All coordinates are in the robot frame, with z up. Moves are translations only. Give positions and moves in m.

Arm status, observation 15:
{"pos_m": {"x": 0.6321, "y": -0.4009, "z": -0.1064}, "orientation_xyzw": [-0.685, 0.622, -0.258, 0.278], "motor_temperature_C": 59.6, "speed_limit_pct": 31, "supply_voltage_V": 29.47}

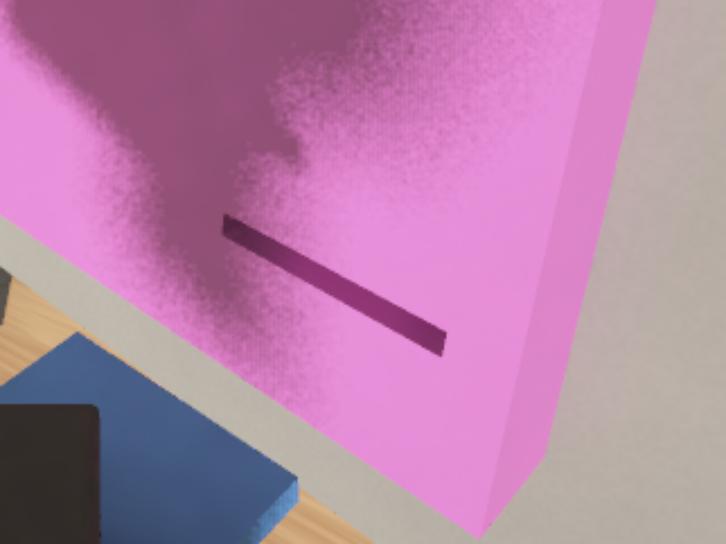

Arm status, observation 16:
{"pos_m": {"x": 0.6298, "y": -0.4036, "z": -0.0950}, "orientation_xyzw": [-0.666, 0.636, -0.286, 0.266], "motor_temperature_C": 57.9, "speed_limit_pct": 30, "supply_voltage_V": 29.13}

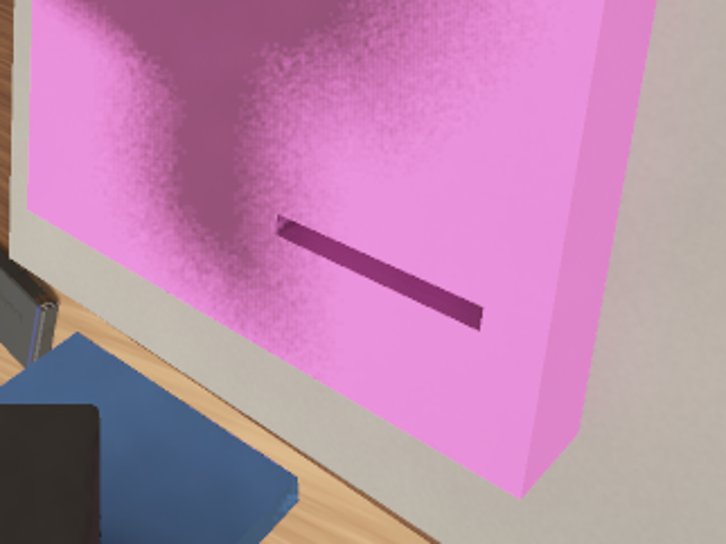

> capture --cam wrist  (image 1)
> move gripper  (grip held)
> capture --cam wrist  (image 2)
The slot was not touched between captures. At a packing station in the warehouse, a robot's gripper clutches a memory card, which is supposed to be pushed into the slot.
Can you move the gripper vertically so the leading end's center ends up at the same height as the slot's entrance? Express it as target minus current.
{"x": 0.0000, "y": 0.0000, "z": -0.0314}
